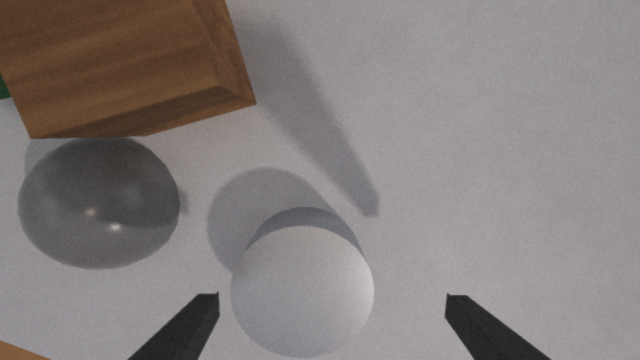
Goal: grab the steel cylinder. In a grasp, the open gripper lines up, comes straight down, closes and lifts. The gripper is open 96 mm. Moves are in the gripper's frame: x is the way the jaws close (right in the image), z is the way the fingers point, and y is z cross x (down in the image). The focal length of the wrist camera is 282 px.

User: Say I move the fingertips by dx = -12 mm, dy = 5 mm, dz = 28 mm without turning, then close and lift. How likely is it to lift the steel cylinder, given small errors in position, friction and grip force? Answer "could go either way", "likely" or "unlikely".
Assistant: likely

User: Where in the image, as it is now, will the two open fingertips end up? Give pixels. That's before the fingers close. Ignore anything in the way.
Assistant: [213, 280] and [397, 282]

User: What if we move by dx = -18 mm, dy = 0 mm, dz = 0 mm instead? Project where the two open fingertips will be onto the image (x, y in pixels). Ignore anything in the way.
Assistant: [175, 303] and [403, 304]

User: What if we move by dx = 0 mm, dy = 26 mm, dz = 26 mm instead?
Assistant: [237, 319] and [418, 319]

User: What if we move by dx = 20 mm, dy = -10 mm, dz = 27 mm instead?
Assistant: [275, 254] and [461, 256]

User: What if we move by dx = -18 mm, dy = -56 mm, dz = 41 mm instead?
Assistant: [205, 160] and [386, 164]

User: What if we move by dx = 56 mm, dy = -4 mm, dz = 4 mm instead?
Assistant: [351, 290] and [565, 291]

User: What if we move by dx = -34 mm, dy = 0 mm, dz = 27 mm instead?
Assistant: [168, 272] and [356, 273]
